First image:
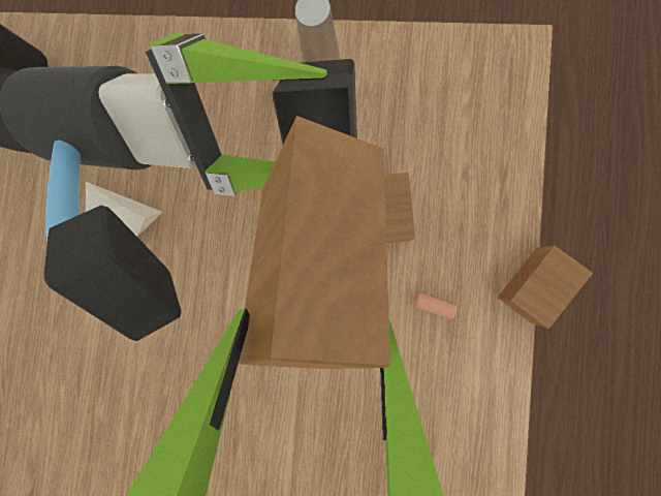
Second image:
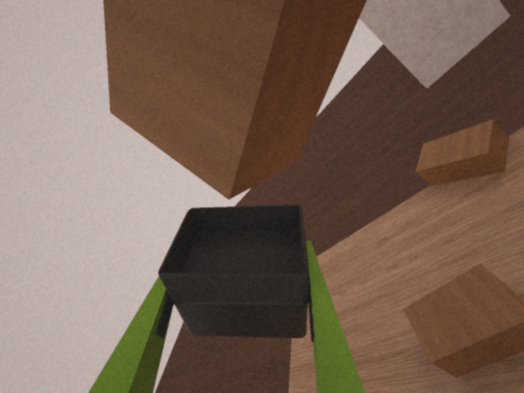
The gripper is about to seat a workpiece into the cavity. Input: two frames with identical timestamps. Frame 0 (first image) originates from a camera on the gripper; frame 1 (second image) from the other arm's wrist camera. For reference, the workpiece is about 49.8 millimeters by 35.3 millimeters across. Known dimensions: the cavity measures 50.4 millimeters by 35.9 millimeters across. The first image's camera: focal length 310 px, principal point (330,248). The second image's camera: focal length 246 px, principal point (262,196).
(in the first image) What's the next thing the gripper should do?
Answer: Swing the workpiece's tail end 8° left and 20° to the near side, pivoting on its tip. Roll it 32° counterclockwise, as seen from its tail end. Shift the workpiece 3 mm left and 7 mm to the far side. Then guide it straight in.
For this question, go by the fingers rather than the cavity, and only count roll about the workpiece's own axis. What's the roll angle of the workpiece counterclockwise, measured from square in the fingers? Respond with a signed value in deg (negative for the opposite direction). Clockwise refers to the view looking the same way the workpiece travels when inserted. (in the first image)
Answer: -32
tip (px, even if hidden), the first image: (316,169)
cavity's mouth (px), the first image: (316,140)
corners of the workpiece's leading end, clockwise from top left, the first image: (298,116), (380,147), (328,204), (264,186)
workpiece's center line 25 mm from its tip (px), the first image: (313,220)
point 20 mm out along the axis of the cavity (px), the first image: (311,159)
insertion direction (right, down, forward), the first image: [0.10, -0.71, 0.70]
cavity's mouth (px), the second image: (238,235)
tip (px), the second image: (208,141)
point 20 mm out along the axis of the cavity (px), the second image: (229,194)
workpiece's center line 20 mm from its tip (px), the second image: (220,78)
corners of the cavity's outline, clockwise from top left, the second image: (190,208), (299,205), (305,273), (159,273)
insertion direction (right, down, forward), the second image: [0.09, 0.81, 0.58]
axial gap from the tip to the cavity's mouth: 38 mm
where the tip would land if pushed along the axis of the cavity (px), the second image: (227,226)
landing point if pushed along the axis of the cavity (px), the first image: (326,130)
